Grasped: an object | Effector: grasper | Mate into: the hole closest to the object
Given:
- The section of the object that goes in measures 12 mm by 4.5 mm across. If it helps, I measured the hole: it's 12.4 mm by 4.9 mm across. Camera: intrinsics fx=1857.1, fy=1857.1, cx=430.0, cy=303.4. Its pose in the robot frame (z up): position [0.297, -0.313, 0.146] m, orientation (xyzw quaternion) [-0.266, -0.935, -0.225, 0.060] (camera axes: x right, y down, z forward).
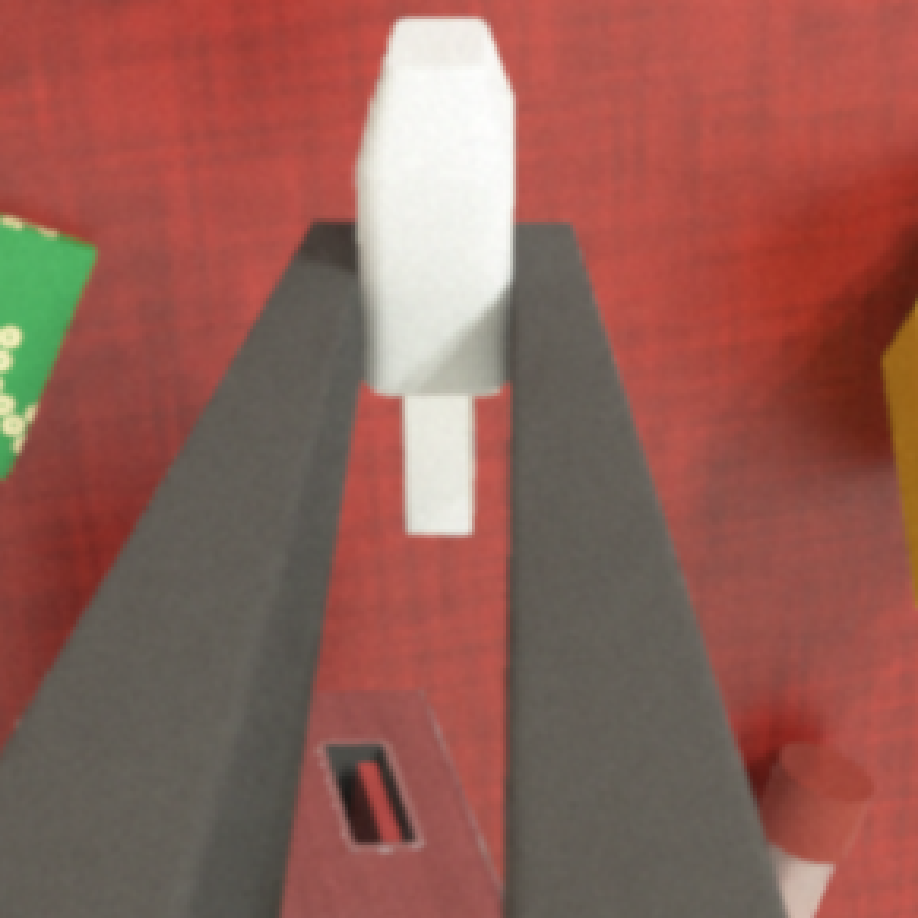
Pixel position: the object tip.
[442, 492]
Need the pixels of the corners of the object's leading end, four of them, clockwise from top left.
[414, 451], [475, 452], [471, 536], [405, 535]
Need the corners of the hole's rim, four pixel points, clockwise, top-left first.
[323, 744], [383, 742], [418, 843], [353, 846]
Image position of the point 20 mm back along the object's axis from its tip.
[439, 231]
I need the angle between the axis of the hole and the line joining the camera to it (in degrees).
54
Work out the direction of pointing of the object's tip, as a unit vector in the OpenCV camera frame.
[0.01, 0.91, 0.40]
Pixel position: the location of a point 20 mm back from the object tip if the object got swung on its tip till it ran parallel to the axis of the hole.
[482, 229]
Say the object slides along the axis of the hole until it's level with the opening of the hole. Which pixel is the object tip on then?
[394, 802]
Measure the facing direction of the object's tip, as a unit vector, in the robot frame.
[0.47, 0.88, 0.00]
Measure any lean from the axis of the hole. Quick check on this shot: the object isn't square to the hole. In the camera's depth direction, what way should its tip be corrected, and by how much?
Toward the camera, 3°
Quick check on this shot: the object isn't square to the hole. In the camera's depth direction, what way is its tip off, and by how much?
Away from the camera, 3°
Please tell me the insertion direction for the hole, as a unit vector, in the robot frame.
[0.60, 0.80, 0.00]
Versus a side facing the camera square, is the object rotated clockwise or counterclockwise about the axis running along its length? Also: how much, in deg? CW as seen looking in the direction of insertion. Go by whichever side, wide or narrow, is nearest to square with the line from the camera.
3° clockwise
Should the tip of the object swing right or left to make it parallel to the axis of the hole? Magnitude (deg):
8° left
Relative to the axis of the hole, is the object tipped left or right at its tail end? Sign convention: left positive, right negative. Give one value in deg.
8
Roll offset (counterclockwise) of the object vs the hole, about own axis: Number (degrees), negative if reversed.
-16
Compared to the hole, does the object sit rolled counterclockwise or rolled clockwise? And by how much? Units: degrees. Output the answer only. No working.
16° clockwise
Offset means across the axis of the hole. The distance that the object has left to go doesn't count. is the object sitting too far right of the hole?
yes
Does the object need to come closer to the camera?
No.
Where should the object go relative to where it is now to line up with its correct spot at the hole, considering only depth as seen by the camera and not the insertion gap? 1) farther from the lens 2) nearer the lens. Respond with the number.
1
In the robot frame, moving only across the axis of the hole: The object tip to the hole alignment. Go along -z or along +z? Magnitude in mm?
1.4 mm -z
